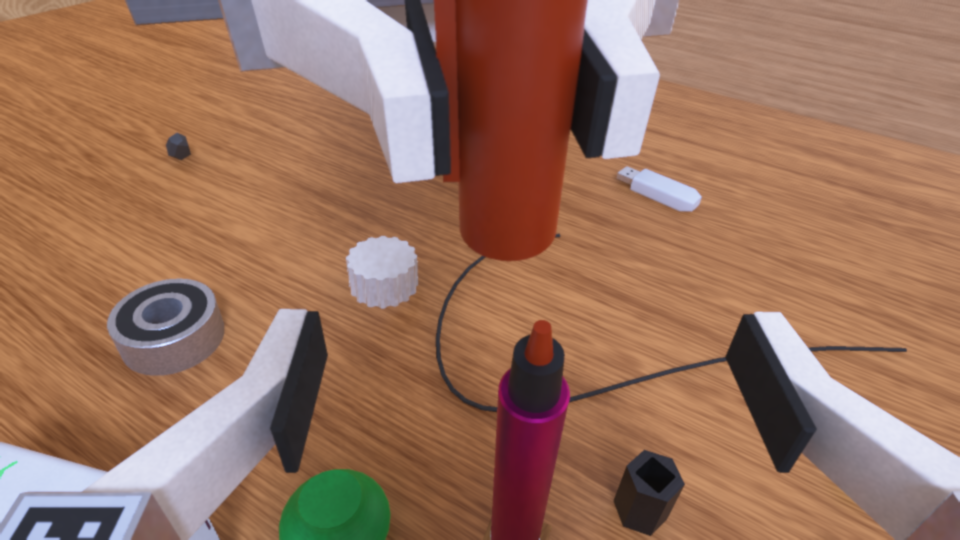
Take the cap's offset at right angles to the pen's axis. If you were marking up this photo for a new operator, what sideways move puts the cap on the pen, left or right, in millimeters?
Right, 7.9 mm
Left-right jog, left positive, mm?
-7.9 mm
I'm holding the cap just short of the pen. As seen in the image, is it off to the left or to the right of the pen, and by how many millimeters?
To the left, 7.9 mm
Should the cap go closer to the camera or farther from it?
Closer
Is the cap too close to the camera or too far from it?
Too far
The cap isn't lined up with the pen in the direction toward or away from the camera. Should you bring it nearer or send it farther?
Nearer
